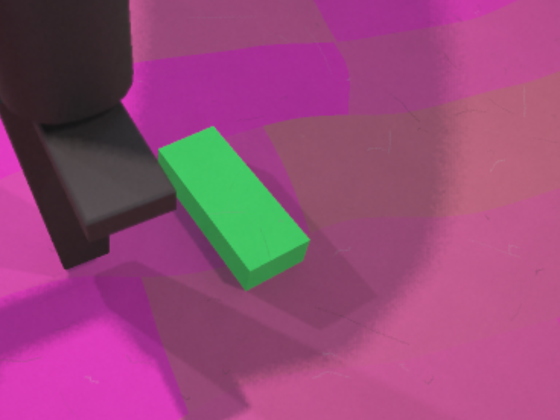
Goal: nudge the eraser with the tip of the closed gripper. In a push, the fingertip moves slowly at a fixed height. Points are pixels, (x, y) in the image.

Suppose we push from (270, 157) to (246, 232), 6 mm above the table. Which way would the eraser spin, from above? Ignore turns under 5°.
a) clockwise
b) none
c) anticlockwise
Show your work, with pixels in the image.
In the image, it goes mostly down.
The center of mass is at (228, 203).
The push's line passes right of the center of mass.
Pushing down, right of the center of mass, turns it clockwise.
Answer: a
